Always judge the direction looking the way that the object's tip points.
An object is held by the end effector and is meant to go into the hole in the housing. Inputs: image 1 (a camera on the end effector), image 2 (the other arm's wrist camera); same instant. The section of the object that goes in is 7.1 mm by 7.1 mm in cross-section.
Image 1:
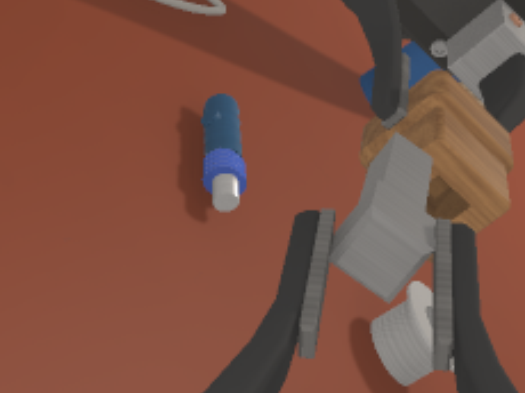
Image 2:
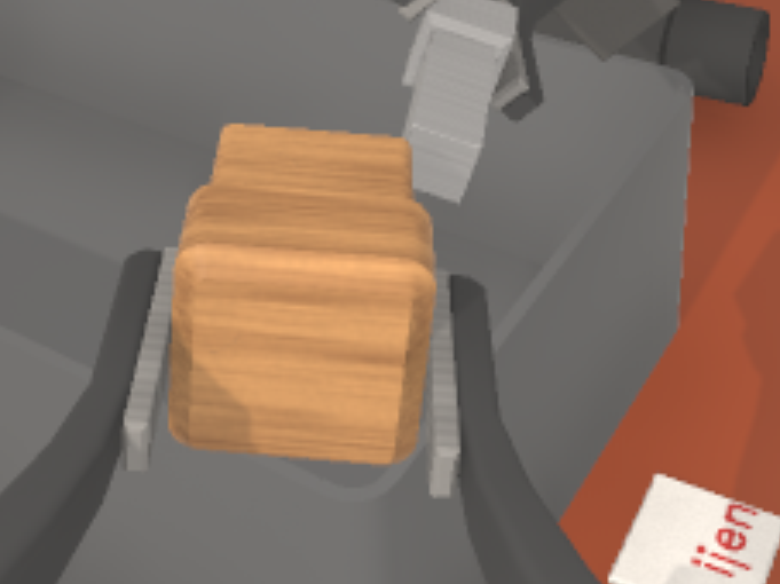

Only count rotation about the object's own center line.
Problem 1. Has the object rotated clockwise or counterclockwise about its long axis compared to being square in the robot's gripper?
Clockwise
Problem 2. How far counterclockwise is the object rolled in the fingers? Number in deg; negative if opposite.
-31.6
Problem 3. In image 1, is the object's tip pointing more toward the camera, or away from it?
Away
